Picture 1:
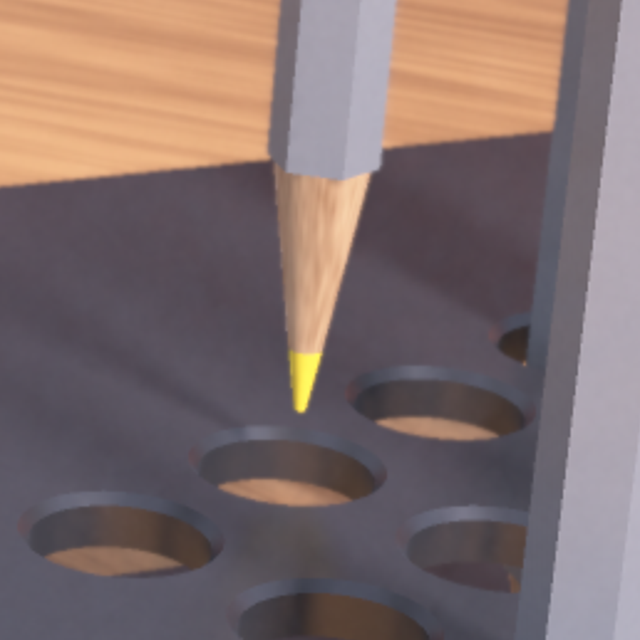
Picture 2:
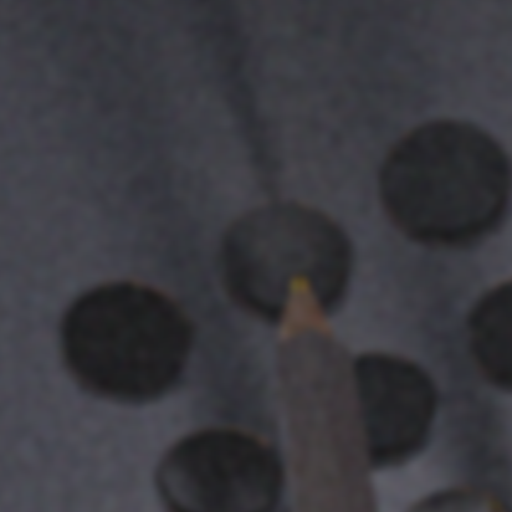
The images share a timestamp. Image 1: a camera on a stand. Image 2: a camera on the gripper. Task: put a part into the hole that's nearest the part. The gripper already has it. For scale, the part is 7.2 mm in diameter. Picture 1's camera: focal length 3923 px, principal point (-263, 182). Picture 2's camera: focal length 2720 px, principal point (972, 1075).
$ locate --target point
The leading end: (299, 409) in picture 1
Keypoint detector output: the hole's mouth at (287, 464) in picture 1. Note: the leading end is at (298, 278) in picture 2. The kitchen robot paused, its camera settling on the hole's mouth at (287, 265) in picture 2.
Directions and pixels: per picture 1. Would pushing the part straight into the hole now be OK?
Yes. It's lined up and straight, so push it straight in.

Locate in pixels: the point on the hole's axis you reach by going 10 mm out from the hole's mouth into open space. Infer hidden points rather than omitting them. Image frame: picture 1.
(300, 320)

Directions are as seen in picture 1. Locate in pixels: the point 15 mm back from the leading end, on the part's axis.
(320, 189)

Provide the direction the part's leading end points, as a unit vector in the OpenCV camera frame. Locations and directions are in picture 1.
[-0.04, 0.94, 0.34]

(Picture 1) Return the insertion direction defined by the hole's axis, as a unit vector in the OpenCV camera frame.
[-0.04, 0.94, 0.34]

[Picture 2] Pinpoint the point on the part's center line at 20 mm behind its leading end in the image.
(314, 382)

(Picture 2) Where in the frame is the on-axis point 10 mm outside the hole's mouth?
(295, 314)

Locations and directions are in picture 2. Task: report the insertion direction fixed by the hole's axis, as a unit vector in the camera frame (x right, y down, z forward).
[-0.25, -0.65, 0.72]

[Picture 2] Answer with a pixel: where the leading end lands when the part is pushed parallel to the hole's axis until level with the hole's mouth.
(295, 260)

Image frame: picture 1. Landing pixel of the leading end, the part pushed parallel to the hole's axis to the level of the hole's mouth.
(294, 461)
